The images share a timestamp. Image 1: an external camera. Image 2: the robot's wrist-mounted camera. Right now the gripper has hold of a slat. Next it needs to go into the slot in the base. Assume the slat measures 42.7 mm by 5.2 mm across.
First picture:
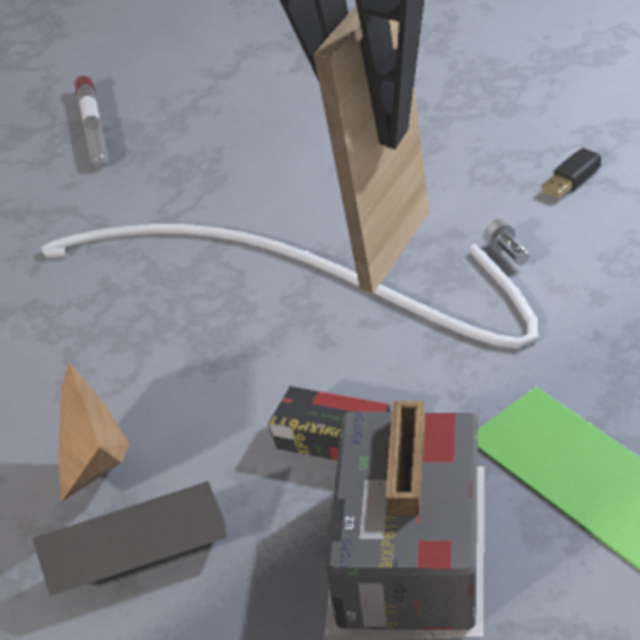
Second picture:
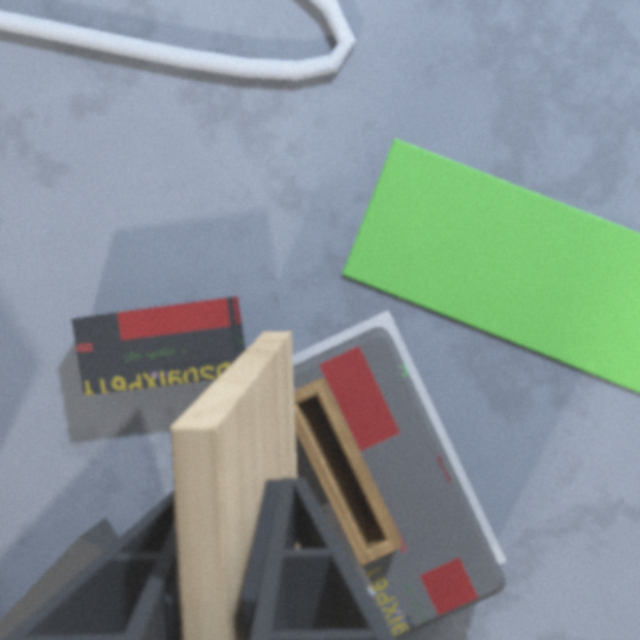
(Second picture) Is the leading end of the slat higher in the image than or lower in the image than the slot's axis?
higher

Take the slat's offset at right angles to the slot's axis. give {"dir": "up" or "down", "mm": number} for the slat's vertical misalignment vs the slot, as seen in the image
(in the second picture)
{"dir": "up", "mm": 19}
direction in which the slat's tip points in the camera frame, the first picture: [0.05, 0.57, 0.82]
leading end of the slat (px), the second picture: (282, 441)

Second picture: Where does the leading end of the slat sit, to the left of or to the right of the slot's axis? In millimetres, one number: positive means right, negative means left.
-10

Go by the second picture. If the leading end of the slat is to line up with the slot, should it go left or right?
right
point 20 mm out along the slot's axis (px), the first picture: (402, 411)
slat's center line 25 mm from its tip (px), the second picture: (267, 473)
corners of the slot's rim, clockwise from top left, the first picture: (400, 406), (415, 406), (410, 491), (394, 491)
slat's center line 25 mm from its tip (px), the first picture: (386, 192)
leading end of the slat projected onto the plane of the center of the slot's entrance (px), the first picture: (405, 407)
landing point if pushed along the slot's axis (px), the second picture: (304, 403)
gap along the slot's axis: 77 mm

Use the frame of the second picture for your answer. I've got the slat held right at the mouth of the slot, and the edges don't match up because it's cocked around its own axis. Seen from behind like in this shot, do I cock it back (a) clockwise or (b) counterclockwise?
b
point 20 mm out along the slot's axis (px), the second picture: (339, 486)
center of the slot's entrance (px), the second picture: (341, 473)

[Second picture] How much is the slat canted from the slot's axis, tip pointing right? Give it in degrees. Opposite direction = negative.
1

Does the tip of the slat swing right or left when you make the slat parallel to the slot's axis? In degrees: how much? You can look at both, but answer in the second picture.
1° left
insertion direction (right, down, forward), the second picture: [0.03, -0.10, 1.00]
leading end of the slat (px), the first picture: (395, 250)
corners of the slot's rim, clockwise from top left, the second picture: (296, 404), (316, 394), (386, 541), (366, 550)
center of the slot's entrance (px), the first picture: (405, 447)

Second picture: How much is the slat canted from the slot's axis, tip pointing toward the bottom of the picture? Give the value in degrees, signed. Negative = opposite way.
-5

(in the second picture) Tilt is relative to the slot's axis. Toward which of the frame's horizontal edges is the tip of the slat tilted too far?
Toward the top edge

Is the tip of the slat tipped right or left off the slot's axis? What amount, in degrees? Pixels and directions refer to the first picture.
4° right
